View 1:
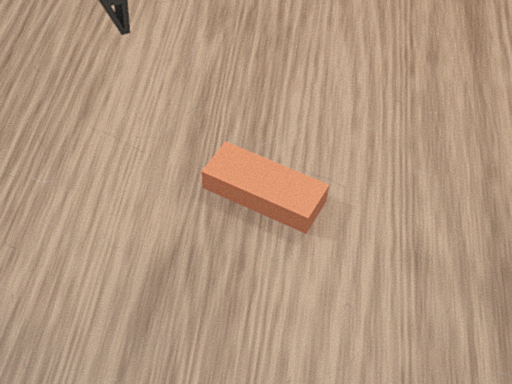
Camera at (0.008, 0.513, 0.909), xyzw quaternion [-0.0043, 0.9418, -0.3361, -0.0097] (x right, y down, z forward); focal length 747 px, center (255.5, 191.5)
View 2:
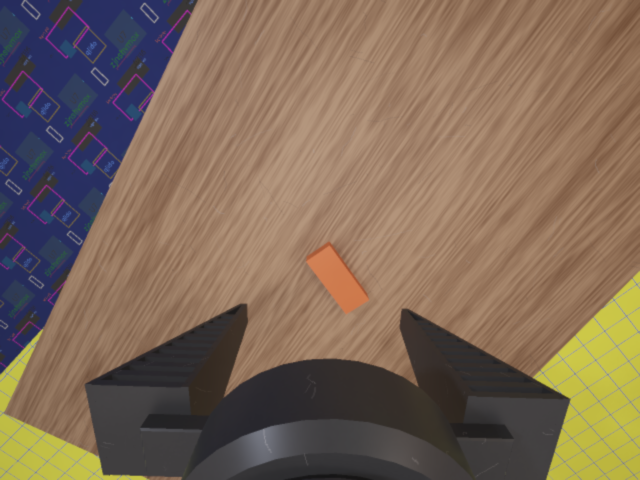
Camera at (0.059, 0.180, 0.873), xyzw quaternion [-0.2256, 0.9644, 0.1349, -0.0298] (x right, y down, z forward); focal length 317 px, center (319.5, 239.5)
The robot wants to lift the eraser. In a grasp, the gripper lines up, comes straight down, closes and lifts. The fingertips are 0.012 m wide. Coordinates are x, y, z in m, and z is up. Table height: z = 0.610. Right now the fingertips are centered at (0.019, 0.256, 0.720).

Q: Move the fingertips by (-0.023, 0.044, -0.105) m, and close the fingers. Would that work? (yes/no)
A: no

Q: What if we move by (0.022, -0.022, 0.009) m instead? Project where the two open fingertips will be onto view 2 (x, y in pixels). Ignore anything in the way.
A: (217, 267) and (388, 272)

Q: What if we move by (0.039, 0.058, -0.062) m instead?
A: (188, 314) and (297, 317)

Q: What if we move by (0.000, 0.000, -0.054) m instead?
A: (264, 275) and (381, 279)

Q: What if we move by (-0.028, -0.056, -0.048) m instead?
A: (337, 224) and (464, 228)
